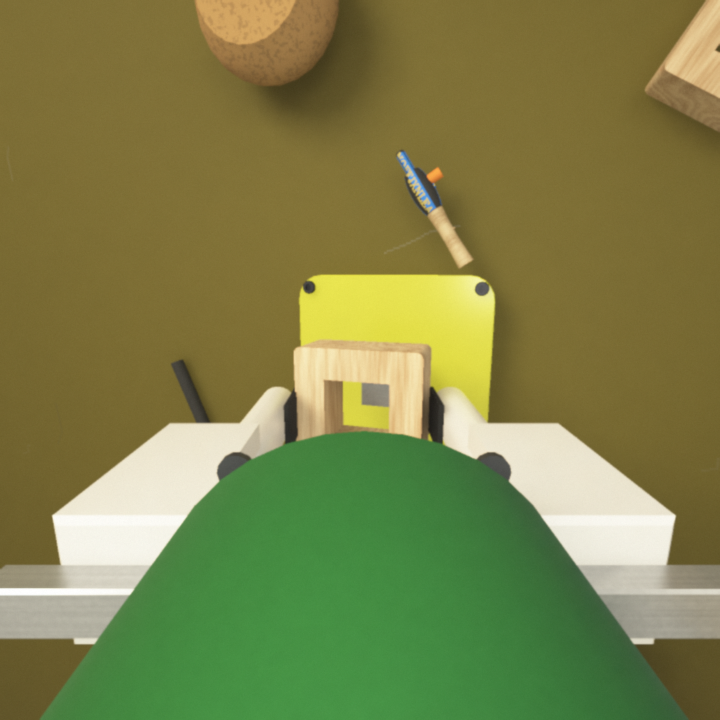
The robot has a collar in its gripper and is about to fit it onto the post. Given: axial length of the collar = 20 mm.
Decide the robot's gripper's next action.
Move the collar 3 mm right and 4 mm up in the image. Then guide it straight on.

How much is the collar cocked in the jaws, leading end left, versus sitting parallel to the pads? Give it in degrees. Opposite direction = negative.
-16

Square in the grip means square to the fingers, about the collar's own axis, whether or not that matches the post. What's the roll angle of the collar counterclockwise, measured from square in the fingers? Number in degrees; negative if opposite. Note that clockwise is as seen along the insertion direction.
0
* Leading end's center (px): (371,399)
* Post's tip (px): (381,387)
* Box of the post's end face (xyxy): [361, 365, 401, 408]
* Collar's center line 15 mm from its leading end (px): (360,410)
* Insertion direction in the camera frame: [0.28, -0.19, 0.94]
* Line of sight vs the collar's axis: 22°
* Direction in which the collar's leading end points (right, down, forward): [0.28, -0.19, 0.94]
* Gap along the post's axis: 2 mm
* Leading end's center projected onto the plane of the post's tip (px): (373,397)
